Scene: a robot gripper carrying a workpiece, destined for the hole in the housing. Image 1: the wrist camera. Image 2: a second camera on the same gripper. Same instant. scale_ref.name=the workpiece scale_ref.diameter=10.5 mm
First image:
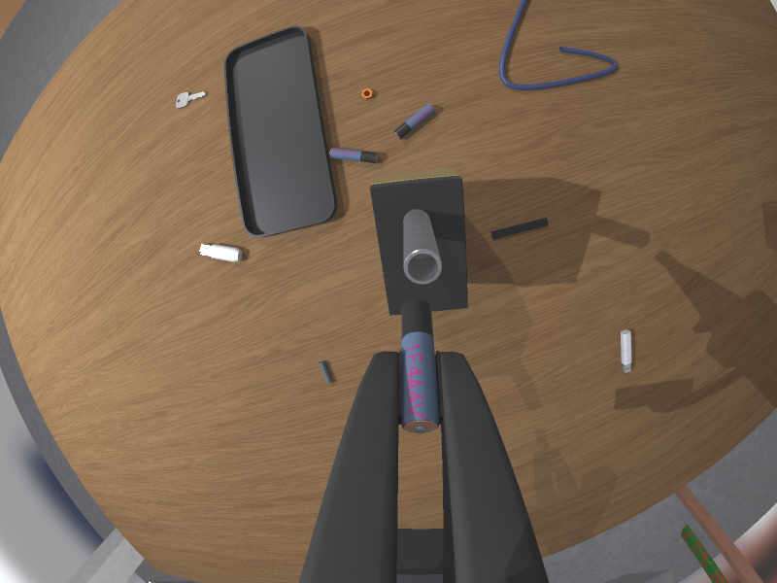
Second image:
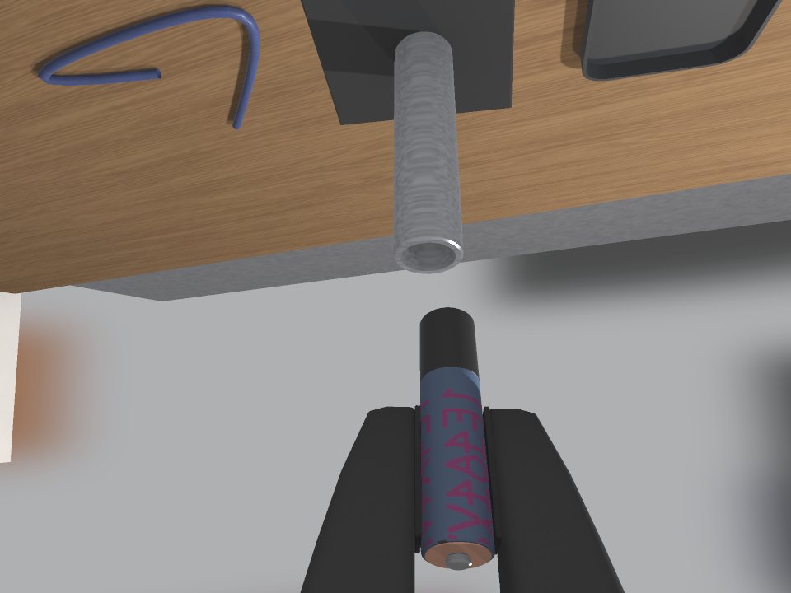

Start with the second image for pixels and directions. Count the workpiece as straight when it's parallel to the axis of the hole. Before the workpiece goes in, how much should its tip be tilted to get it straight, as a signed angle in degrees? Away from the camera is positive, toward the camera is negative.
-17°
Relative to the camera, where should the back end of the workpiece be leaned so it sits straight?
Away from the camera
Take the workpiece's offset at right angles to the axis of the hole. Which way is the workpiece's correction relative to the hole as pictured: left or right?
Left
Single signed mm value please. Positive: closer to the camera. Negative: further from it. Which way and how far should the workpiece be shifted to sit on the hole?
-7.0
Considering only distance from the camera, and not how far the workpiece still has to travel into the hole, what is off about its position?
It is too close to the camera
